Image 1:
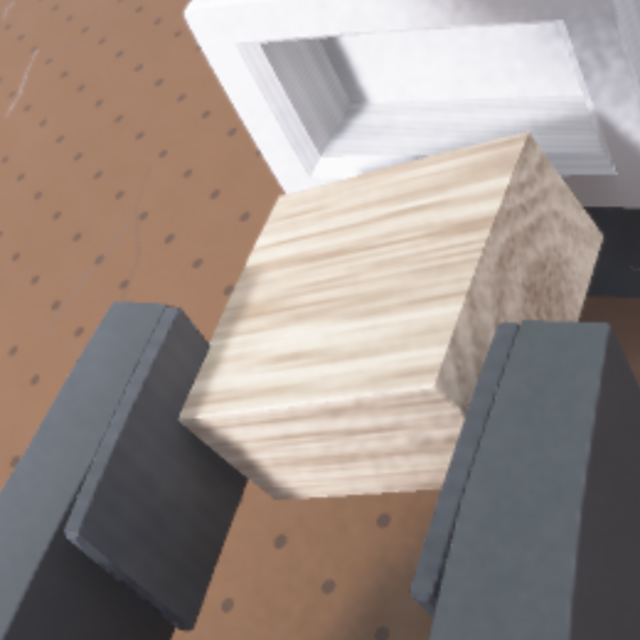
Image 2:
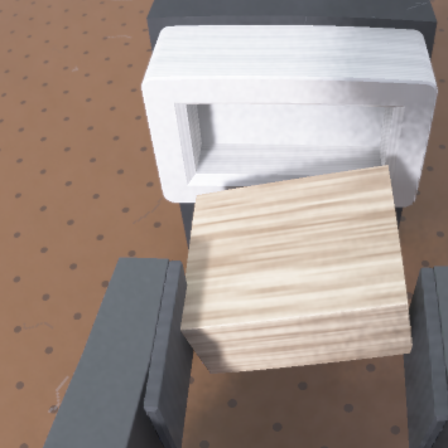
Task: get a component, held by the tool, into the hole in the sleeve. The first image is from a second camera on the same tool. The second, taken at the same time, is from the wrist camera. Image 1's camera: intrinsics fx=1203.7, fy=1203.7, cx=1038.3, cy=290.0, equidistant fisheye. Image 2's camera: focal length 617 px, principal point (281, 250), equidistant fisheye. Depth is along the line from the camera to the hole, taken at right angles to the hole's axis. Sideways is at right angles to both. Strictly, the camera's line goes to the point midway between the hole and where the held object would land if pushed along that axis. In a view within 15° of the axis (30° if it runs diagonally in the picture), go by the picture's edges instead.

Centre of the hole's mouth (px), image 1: (419, 107)
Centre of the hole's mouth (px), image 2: (289, 147)
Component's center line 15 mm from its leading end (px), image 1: (385, 334)
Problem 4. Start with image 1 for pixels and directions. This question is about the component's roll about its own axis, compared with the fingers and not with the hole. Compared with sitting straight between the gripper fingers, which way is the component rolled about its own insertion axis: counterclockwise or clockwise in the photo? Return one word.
counterclockwise
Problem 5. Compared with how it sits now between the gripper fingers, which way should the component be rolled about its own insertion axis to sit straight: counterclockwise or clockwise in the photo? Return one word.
clockwise
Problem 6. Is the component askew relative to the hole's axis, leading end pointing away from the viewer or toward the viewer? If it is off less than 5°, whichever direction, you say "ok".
ok
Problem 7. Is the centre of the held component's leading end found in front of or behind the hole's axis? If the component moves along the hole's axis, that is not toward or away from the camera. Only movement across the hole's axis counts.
Behind
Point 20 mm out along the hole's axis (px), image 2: (285, 233)
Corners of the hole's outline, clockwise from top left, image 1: (251, 53), (551, 34), (599, 163), (315, 168)
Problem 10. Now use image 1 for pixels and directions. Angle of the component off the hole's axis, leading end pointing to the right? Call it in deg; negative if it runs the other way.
-1
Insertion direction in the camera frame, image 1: [0.03, -0.78, 0.62]
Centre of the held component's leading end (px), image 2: (298, 207)
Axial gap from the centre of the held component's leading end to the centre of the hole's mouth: 7.9 mm
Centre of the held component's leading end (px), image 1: (433, 213)
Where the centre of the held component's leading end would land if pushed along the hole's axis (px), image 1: (459, 157)
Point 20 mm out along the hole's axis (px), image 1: (343, 260)
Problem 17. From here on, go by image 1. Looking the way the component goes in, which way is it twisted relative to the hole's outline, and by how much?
Counterclockwise, 13°
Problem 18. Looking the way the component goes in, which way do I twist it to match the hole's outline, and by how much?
Clockwise, 13°
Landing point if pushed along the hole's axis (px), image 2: (299, 176)
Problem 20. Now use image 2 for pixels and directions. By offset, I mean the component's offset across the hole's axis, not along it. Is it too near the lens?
No
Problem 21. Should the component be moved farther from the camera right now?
No
